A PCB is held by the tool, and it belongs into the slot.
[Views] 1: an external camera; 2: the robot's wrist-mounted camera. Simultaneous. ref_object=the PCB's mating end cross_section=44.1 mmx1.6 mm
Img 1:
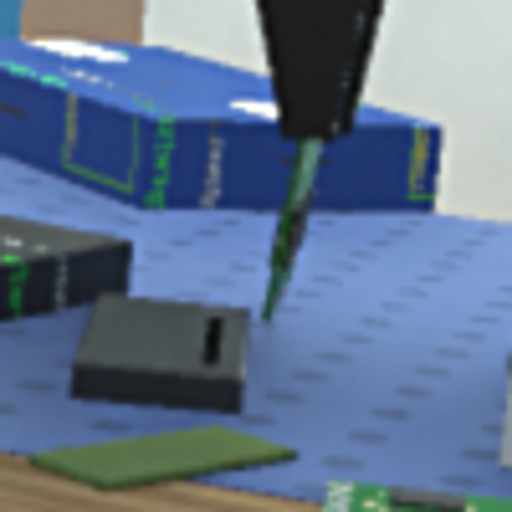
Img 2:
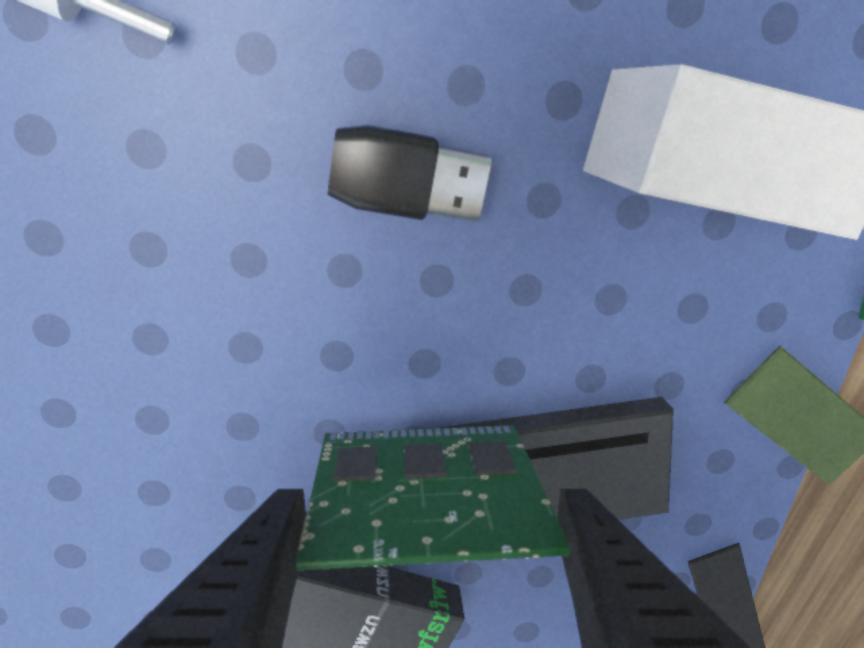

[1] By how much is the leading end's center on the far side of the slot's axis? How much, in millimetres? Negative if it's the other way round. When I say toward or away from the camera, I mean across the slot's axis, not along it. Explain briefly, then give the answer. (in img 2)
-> Img 2: leading end at x=420, y=431, slot at x=558, y=450
Img 1: leading end at x=276, y=303, slot at x=213, y=340
Let g be the gap along the axis, d the offset away from img 2's camera, and s the offset to the right in img 2
s ≈ -29.9 mm
In img 2 it looks -17.2 mm out along the axis: 0.6 g + 0.79 d + 0.13 s = -17.2
In img 1 it looks 8.9 mm out along the axis: 0.98 g - 0.04 d - 0.2 s = 8.9
Solving: g = 2.2 mm, d = -18.5 mm
So: -18.5
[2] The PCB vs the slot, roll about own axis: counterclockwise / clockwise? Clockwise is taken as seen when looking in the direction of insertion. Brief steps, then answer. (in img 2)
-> Across its leading end, its midline runs from x=326, y=435 to x=512, y=428
Matched to the slot, that would run from x=327, y=444 to x=512, y=419
So it's rolled about 6° clockwise
So: clockwise
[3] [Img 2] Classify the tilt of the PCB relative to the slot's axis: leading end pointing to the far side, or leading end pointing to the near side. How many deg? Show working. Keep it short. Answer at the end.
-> If it were straight, the PCB would be seen about 31° from end-on
It's seen about 26° from end-on
Its back end leans 31 - 26 = 5° to the near side, so its leading end points to the far side
So: 5 degrees to the far side
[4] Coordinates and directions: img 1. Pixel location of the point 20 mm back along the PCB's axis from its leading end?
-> x=295, y=209
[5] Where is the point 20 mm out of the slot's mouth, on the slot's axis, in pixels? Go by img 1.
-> x=223, y=238
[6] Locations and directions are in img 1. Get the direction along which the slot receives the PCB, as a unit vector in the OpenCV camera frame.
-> [-0.11, 0.98, 0.18]
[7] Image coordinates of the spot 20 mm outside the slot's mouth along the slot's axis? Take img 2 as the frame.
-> x=584, y=501
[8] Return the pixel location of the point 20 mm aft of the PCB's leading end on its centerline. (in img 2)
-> x=425, y=474
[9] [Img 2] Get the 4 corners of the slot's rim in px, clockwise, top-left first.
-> x=466, y=458, x=648, y=432, x=648, y=442, x=467, y=468
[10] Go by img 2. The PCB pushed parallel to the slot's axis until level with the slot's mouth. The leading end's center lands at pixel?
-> x=419, y=427
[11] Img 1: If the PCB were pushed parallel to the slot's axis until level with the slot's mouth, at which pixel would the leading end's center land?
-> x=275, y=313
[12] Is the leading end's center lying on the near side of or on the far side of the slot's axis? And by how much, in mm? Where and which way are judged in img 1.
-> 33.1 mm to the far side
